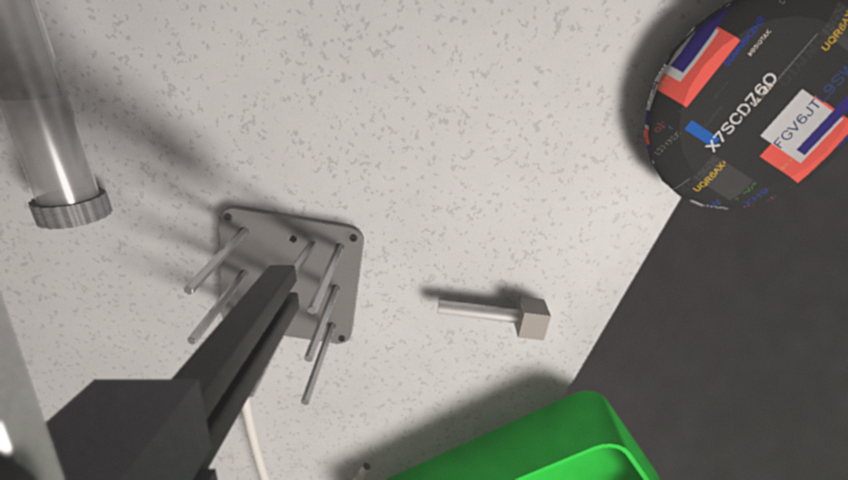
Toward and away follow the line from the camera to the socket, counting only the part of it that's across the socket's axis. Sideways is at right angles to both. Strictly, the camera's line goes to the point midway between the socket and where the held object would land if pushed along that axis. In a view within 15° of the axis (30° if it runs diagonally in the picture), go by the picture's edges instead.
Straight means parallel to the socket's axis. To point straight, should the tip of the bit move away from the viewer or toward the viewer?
toward
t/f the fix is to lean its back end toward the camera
false
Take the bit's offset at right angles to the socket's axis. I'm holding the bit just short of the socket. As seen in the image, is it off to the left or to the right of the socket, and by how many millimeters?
To the right, 10.4 mm
